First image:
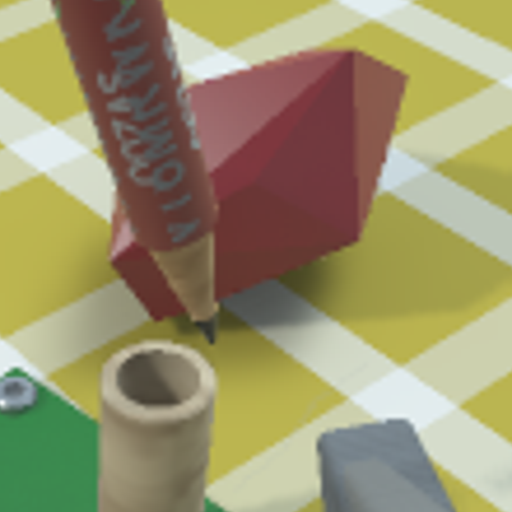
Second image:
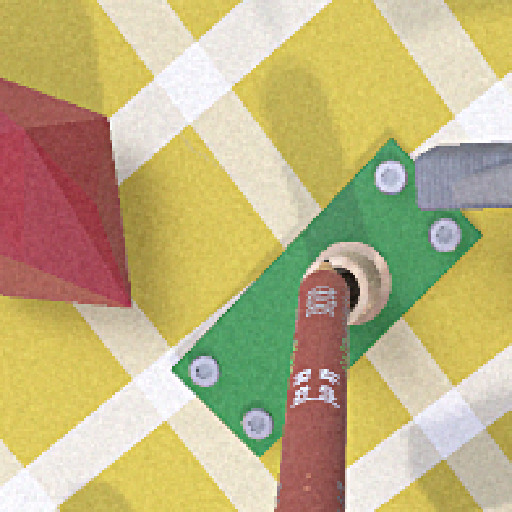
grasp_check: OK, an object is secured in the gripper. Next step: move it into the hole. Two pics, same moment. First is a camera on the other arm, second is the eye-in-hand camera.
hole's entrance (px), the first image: x=158, y=378
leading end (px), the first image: x=212, y=340
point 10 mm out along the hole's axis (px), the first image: x=162, y=307
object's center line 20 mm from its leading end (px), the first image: x=168, y=200
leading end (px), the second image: x=326, y=261
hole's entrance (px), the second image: x=334, y=292
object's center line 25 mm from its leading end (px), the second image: x=323, y=310
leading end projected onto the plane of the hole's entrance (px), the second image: x=328, y=260
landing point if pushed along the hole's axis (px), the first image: x=209, y=370

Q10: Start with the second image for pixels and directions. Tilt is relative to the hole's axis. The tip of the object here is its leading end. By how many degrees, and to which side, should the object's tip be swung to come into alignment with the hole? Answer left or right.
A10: 4 degrees, right

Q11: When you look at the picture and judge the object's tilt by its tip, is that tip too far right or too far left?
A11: The tip is too far left.

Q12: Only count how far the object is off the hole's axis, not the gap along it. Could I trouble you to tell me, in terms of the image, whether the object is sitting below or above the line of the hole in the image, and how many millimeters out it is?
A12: Above, 5.6 mm

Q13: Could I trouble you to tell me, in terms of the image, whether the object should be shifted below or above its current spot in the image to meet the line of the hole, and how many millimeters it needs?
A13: Below, 5.6 mm

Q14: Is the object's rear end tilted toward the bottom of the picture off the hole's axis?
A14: yes

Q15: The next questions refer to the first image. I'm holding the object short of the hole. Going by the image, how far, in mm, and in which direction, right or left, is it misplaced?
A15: 5.5 mm, right

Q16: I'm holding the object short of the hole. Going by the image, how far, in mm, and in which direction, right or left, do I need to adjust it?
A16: 5.5 mm, left
